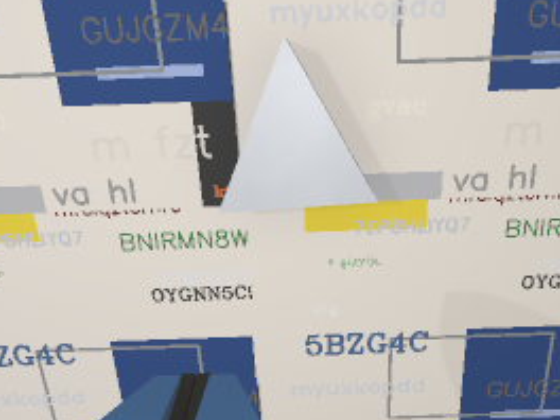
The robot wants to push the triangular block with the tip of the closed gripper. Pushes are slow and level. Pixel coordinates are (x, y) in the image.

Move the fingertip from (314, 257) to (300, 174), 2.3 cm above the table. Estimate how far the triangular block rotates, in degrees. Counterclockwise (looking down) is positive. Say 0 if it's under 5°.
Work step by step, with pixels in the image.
In the image, it goes mostly up.
The center of mass is at (294, 147).
The push's line passes through the center of mass.
Pushing up, through the center of mass, slides it with almost no turn.
Answer: 0
